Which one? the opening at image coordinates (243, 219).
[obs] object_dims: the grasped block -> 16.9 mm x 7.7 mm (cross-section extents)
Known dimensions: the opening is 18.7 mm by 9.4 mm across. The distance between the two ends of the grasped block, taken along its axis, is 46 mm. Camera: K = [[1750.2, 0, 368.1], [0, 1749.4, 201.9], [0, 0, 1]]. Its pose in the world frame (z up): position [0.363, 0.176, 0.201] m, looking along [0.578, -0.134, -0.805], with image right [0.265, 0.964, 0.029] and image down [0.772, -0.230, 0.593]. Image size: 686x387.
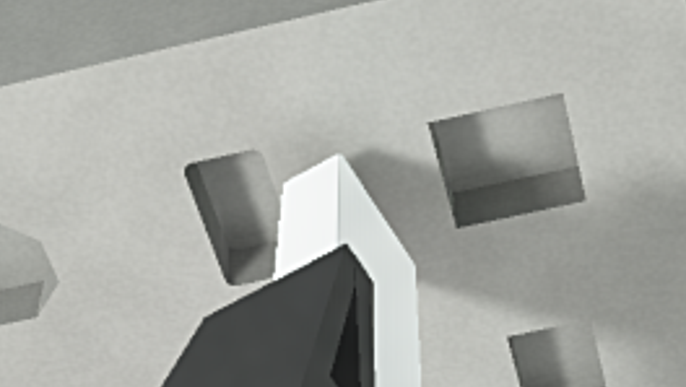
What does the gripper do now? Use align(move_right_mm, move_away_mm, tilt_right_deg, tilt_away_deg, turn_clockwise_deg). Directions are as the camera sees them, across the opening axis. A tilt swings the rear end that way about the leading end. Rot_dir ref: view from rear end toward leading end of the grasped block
align(-12.2, 3.2, 2, 10, 17)
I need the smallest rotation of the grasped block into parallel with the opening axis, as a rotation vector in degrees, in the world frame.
[1, 10, 0]
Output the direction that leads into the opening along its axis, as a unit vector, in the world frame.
[0.00, 0.00, -1.00]
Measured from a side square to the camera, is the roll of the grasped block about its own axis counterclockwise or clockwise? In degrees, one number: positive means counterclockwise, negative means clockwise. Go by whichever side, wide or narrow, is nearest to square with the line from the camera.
+32
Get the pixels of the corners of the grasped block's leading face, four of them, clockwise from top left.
x=288, y=183, x=339, y=155, x=410, y=263, x=360, y=289
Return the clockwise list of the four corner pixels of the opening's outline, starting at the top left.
x=180, y=165, x=260, y=147, x=303, y=271, x=227, y=288
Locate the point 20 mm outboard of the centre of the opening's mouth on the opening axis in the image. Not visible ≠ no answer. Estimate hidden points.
x=238, y=331
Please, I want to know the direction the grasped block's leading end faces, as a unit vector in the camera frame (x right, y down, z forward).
[0.00, -0.45, 0.89]
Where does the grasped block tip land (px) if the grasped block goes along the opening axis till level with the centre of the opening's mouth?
x=349, y=198
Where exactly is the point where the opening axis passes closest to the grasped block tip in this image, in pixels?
x=242, y=245
